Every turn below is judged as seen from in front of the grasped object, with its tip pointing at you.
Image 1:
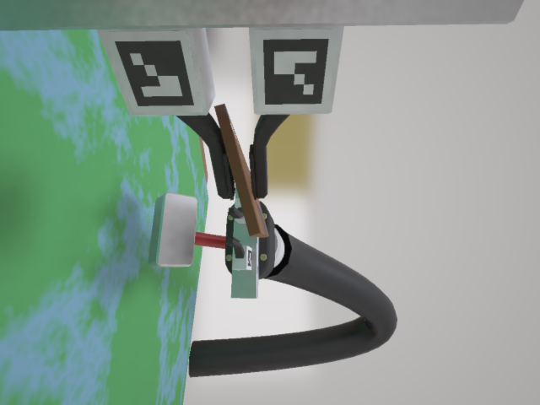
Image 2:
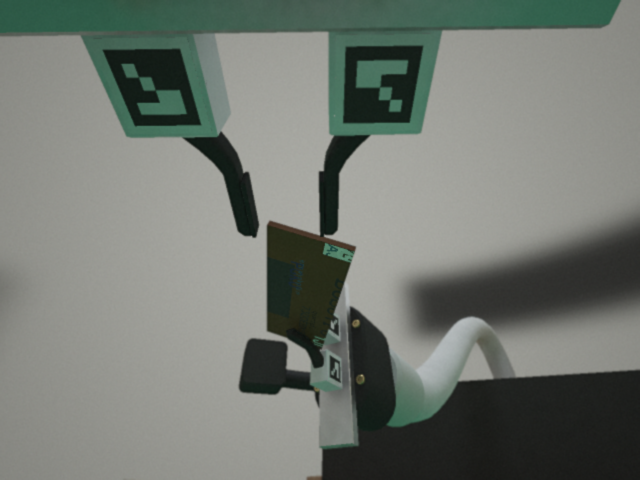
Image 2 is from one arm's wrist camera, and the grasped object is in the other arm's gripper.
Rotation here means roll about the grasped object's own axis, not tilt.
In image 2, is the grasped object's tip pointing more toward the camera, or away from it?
toward
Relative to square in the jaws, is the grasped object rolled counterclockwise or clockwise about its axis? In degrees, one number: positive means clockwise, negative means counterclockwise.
16
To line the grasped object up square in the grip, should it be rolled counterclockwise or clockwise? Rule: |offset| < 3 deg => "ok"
counterclockwise
